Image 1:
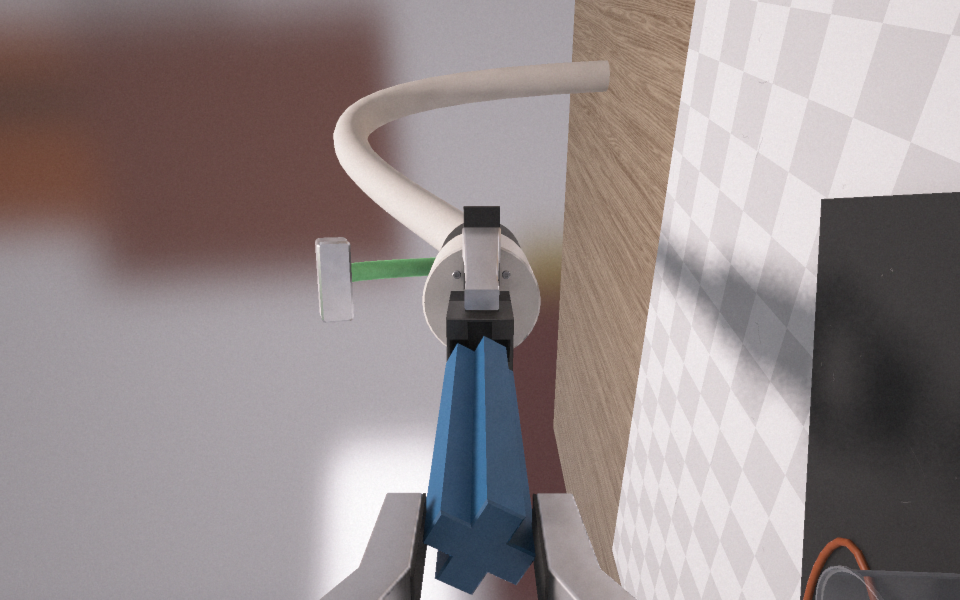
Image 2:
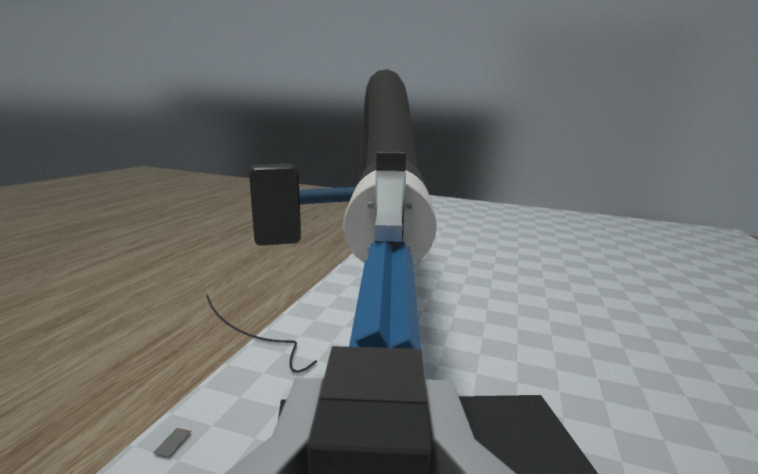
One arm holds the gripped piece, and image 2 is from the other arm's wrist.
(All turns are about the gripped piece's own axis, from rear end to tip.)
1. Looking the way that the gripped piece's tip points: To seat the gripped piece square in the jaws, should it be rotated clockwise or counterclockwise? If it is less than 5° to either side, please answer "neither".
Counterclockwise
